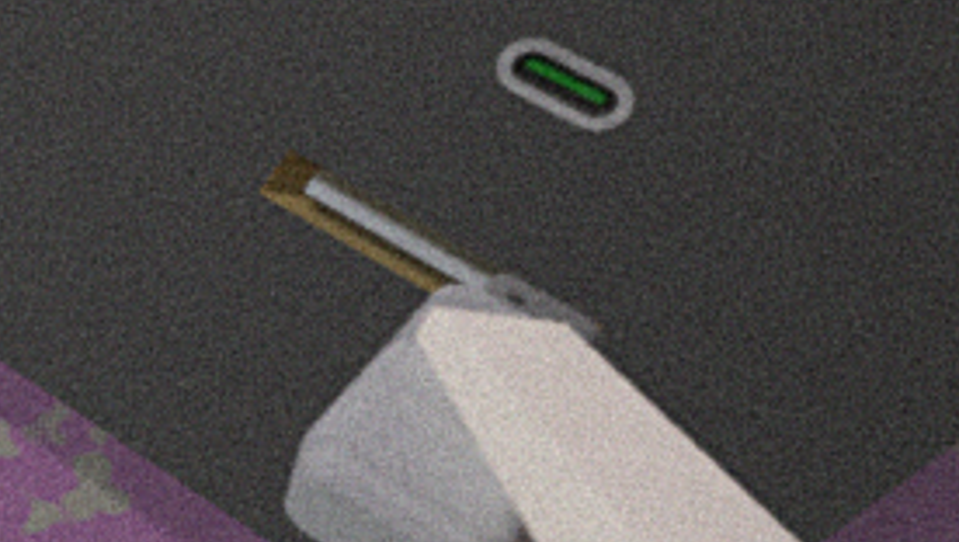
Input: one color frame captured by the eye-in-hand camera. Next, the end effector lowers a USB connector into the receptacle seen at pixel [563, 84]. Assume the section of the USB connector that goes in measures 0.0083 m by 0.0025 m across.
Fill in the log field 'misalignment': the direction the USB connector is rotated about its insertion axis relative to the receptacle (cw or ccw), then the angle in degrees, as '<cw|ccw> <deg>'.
ccw 4
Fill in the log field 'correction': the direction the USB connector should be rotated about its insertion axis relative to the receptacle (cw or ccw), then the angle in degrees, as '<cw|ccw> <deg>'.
cw 4
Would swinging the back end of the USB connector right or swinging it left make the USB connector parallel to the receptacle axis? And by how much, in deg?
6° right
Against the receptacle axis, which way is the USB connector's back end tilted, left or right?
left
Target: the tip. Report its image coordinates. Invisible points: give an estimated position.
[543, 308]
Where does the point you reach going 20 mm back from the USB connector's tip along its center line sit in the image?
[456, 421]
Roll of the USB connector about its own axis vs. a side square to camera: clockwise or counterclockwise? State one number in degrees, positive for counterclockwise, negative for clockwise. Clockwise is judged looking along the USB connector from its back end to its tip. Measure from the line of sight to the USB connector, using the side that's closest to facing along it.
-1
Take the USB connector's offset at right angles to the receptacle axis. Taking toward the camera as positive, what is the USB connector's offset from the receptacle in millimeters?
-8.0 mm
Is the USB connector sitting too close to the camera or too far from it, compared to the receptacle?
Too far
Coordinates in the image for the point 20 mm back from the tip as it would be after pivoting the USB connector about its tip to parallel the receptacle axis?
[485, 442]
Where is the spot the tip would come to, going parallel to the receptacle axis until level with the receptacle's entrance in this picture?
[597, 185]
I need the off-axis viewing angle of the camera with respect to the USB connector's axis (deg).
27
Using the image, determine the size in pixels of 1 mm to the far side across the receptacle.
11.4
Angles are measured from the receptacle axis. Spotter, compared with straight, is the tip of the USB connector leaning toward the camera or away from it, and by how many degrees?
Away from the camera, 2°
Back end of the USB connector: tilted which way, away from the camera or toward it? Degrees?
Toward the camera, 2°
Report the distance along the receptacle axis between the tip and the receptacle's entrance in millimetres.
23.9 mm
